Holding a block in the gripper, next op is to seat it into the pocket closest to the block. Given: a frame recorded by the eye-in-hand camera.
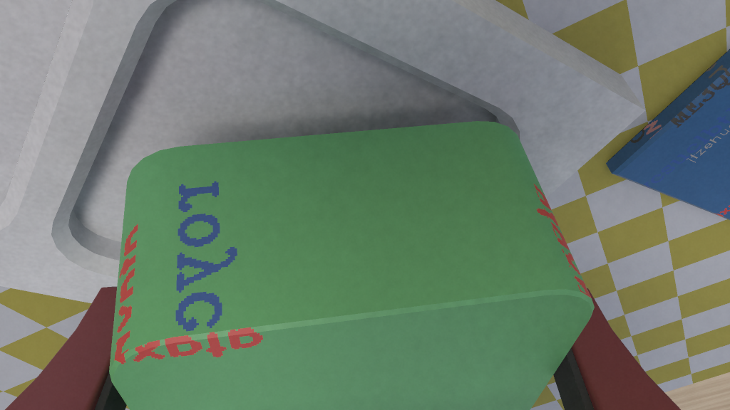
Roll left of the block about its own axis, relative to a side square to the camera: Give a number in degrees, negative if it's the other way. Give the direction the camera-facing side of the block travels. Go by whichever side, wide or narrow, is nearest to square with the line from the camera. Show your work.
Across its leading end, its midline runs from (159, 271) to (492, 234)
Square to the camera, that would run from (163, 280) to (494, 224)
So it's rolled about 5° right
=> -5

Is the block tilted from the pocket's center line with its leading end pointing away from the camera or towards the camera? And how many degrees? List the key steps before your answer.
Leading end at (331, 251)
20 mm back along its center line: (351, 372)
If it were straight, that would be at (347, 369)
The difference has a component of 3.6 px away from the camera
At about 3.47 px/mm, that's 3.6 / 3.47 = 1.0 mm
Its back end leans asin(1.0 / 20) = 3° that way, so its leading end points towards the camera
=> towards, 3 deg

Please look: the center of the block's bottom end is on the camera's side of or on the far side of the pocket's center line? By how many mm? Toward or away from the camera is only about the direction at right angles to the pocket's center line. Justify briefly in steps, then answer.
Leading end at (331, 251), pocket at (285, 197)
Gap along the axis ≈ 5.7 mm
Pushed straight in, it lands at (328, 224)
Its miss has a component of 30.9 px away from the camera
Scale that way ≈ 4.22 px/mm
Offset = 30.9 / 4.22 = 7.3 mm
=> far side, 7.3 mm

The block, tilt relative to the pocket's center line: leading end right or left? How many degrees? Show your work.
Leading end at (331, 251)
20 mm back along its center line: (351, 372)
If it were straight, that would be at (347, 369)
The difference has a component of 3.6 px right
At about 7.42 px/mm, that's 3.6 / 7.42 = 0.5 mm
Its back end leans asin(0.5 / 20) = 1° that way, so its leading end points left
=> left, 1 deg

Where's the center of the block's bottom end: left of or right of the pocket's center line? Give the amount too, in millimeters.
right, 6.1 mm

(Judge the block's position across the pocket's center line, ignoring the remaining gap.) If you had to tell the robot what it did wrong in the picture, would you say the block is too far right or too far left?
I'd say it's too far right.

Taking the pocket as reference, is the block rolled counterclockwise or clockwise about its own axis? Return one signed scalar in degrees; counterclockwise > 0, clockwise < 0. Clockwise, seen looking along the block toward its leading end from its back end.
31

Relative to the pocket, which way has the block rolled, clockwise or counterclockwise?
counterclockwise
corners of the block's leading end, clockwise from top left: (112, 149), (532, 114), (465, 314), (189, 349)
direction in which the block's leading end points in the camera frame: [-0.17, -0.77, 0.62]
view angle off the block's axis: 56 deg
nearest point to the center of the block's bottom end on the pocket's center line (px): (288, 226)
